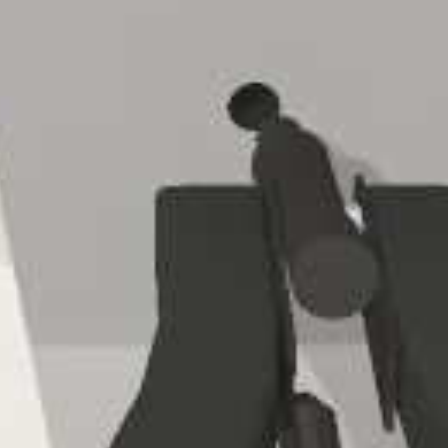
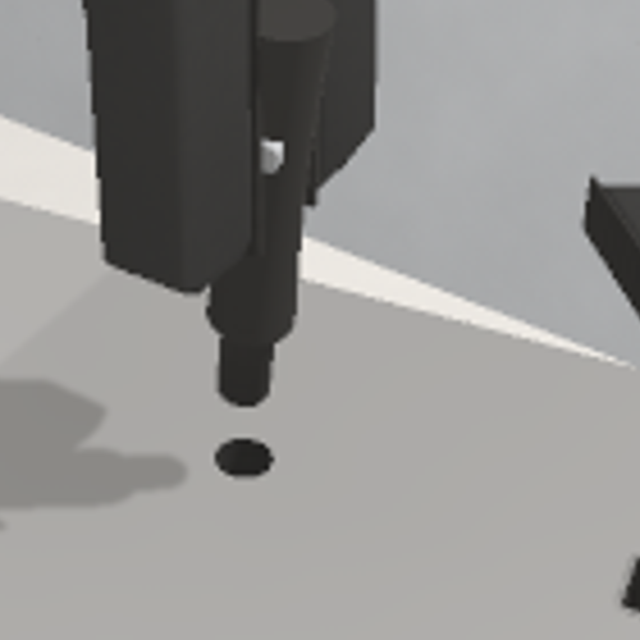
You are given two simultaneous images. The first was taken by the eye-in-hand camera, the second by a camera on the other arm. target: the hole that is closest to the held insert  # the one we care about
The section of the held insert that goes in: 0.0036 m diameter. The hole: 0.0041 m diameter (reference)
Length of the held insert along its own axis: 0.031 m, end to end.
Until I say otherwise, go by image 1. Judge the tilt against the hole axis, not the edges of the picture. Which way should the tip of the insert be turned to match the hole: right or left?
Right
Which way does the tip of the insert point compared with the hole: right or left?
Left
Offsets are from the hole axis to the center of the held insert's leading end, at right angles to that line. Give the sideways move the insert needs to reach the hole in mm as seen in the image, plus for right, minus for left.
-1.4 mm
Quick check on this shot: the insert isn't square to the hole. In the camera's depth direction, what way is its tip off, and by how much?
Away from the camera, 6°
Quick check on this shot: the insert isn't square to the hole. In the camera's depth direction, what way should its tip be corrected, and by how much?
Toward the camera, 6°
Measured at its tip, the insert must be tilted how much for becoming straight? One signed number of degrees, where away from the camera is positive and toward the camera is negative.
-6°
